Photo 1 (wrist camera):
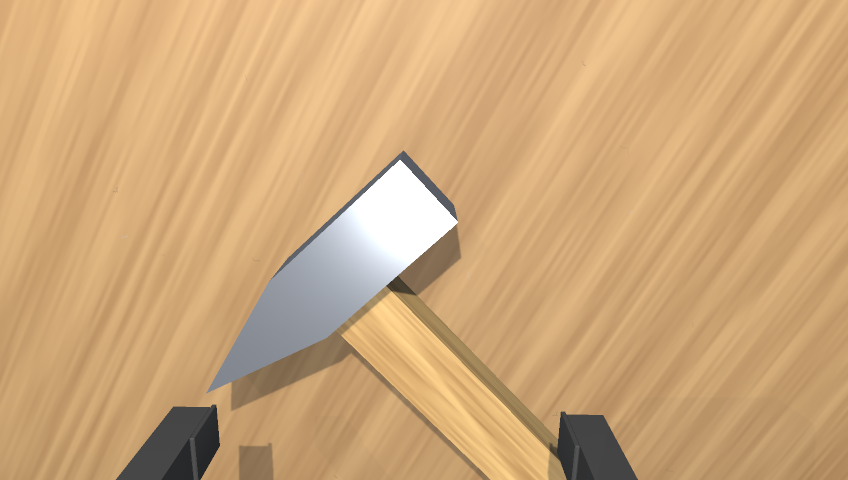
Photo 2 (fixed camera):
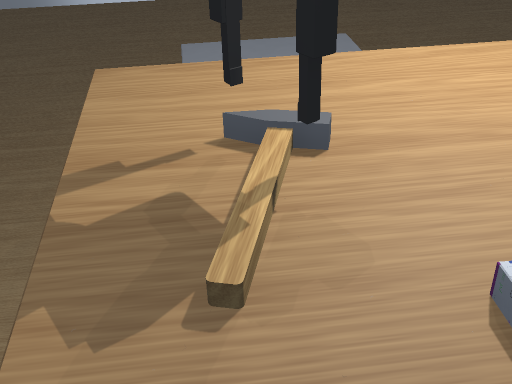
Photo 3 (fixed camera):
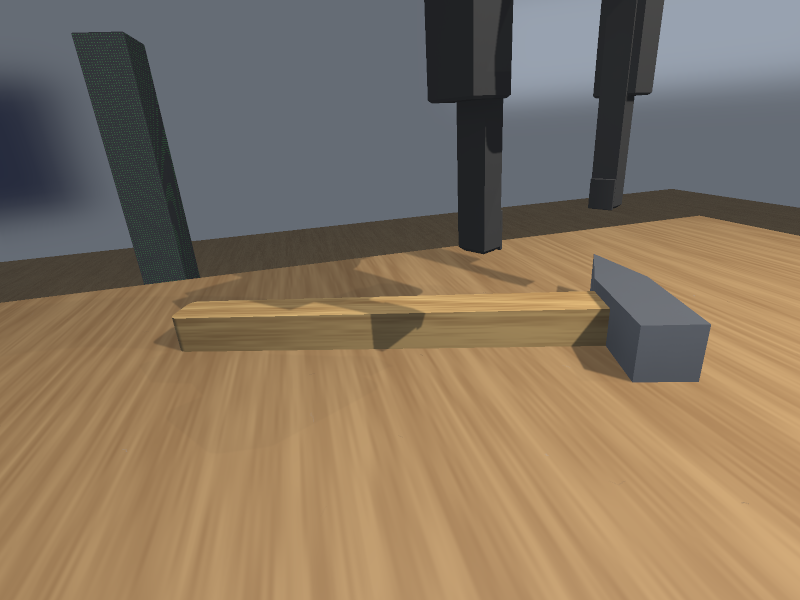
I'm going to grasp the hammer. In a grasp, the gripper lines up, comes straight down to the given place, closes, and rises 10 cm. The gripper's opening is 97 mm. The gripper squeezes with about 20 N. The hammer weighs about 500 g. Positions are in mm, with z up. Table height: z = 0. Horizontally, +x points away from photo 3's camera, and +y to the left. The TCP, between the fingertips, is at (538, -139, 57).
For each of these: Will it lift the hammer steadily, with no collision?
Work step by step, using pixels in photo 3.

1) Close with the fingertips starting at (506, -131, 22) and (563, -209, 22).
Open fingertips: (549, 317) and (657, 269)
Their height above the table: 22 mm
Way in: clear.
The fingers overlap it by 4 mm from their tips.
Width at the pads: 39 mm
Once gripped, the pads press on it about 10° from head-on.
Weight: about 500 g
Center of mass: (597, 314), 21 mm horizontally from the middle of where it's gripped
The pads can hold that.
Answer: Yes.
